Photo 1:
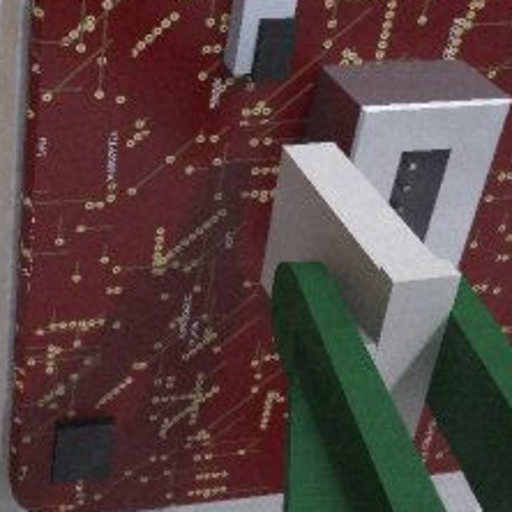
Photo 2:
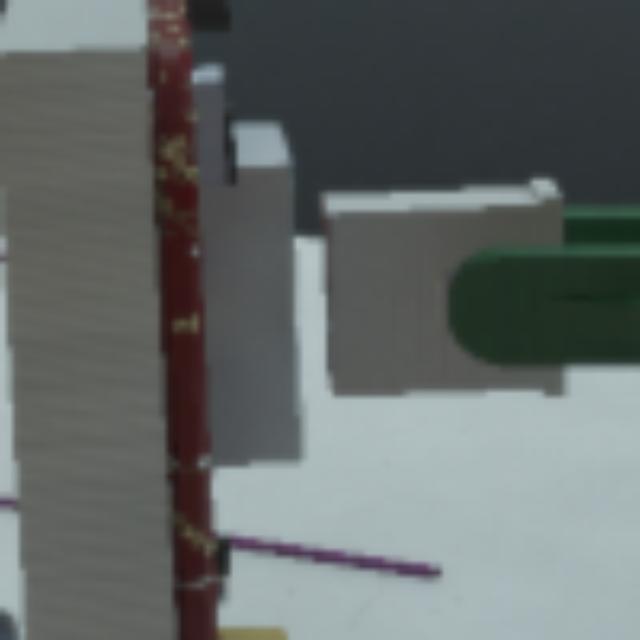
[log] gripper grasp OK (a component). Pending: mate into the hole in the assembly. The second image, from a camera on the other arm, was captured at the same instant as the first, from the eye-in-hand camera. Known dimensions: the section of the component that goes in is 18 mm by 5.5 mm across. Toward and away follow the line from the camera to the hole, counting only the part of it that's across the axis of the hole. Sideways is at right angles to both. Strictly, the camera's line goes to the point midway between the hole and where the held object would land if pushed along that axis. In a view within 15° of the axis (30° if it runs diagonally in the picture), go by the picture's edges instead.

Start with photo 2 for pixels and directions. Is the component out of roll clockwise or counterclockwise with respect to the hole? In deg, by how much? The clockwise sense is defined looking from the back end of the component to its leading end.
2 degrees counterclockwise
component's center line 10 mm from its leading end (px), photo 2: [432, 292]
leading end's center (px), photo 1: [294, 212]
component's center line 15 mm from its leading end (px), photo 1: [364, 310]
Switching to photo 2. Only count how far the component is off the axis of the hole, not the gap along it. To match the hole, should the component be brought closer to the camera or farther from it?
Farther
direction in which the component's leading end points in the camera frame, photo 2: [-1.00, 0.05, 0.04]
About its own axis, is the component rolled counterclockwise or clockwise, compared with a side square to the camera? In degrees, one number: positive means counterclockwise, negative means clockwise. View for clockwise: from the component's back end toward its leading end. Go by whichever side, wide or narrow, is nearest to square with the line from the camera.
19
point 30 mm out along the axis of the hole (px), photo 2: [589, 276]
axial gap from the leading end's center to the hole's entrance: 2 mm
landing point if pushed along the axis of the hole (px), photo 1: [285, 200]
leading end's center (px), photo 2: [326, 296]
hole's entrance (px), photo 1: [408, 217]
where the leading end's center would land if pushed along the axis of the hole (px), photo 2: [302, 297]
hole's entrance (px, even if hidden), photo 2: [293, 288]
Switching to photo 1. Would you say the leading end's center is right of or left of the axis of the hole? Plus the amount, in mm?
9 mm left
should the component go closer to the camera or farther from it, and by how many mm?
farther from the camera, 13 mm
